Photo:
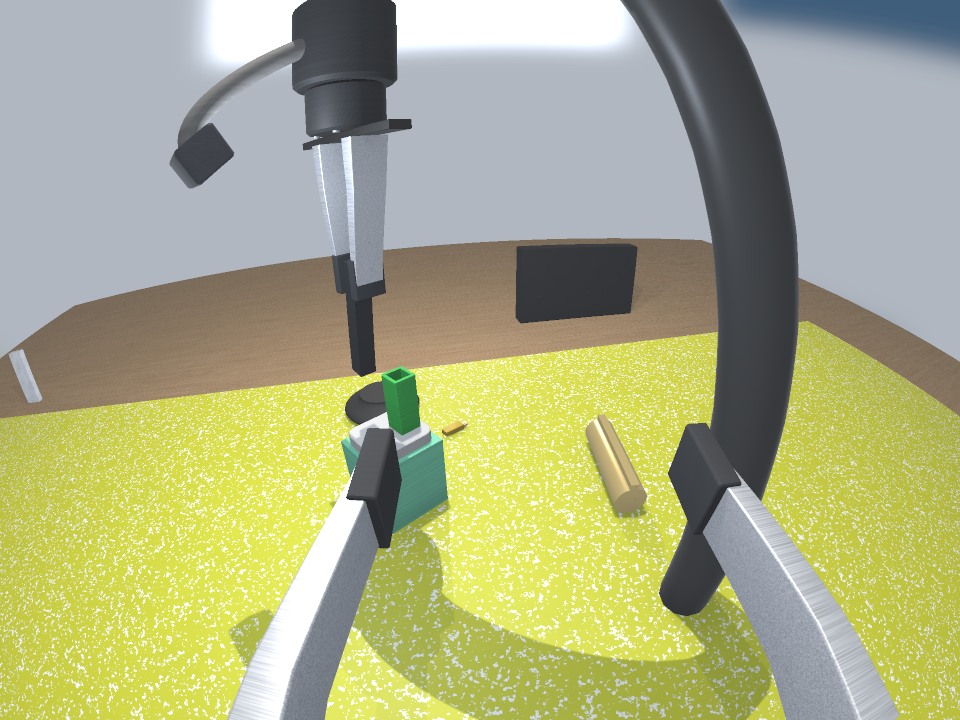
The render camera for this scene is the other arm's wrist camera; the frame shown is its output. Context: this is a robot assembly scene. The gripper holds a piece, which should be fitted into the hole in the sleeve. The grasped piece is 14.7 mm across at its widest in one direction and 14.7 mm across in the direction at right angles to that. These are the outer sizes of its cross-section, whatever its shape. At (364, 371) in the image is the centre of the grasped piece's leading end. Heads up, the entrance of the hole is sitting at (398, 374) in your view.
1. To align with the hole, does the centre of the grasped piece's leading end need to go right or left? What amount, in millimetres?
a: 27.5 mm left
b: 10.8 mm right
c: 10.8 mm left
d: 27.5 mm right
d
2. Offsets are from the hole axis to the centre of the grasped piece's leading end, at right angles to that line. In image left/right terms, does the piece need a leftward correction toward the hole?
No
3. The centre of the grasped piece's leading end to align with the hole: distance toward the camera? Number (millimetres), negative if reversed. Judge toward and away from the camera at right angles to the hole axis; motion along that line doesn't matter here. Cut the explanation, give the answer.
+9.6
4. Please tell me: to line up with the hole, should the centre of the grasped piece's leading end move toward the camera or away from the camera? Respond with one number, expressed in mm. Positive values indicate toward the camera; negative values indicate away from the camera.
+9.6
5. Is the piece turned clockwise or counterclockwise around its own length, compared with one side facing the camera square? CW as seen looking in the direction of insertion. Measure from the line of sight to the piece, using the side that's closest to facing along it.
Counterclockwise
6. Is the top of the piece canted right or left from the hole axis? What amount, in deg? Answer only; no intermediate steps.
Right, 4 deg
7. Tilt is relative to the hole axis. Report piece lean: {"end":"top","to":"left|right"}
{"end":"top","to":"right"}
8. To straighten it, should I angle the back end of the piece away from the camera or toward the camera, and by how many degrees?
Away from the camera, 7 degrees
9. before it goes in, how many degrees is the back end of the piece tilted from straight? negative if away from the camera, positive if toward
+7°
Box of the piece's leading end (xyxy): [354, 365, 374, 377]
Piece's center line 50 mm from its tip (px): (360, 317)
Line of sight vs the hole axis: 62 deg
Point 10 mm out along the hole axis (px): (396, 363)
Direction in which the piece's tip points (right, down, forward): [-0.08, 0.84, 0.54]
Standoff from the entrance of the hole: 2.7 mm
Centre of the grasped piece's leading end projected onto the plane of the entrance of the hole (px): (364, 373)
